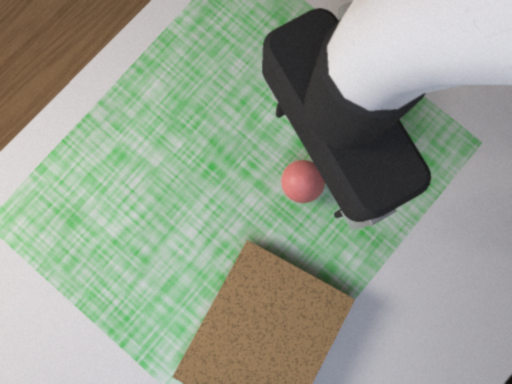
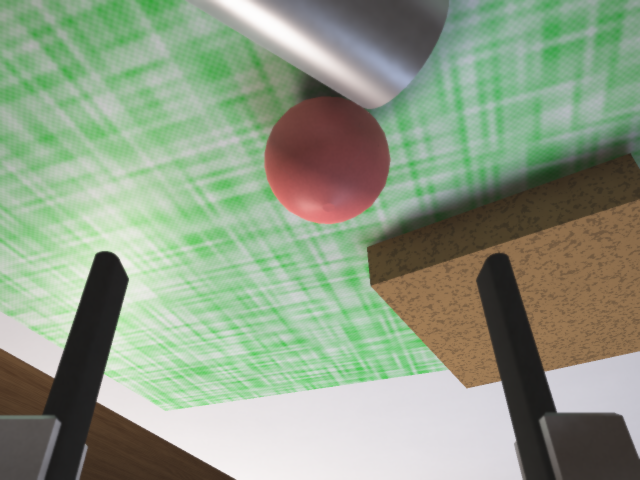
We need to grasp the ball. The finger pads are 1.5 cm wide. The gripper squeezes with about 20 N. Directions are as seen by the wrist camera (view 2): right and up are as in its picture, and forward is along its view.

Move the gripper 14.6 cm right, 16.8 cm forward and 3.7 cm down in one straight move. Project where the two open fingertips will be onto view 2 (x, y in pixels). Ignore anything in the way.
(478, 313) and (632, 314)

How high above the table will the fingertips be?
-0.4 cm

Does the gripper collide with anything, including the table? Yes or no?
Yes

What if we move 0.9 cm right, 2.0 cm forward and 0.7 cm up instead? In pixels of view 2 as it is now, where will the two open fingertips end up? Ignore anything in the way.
(180, 239) and (488, 240)

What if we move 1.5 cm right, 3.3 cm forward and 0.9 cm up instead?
(209, 234) and (494, 235)
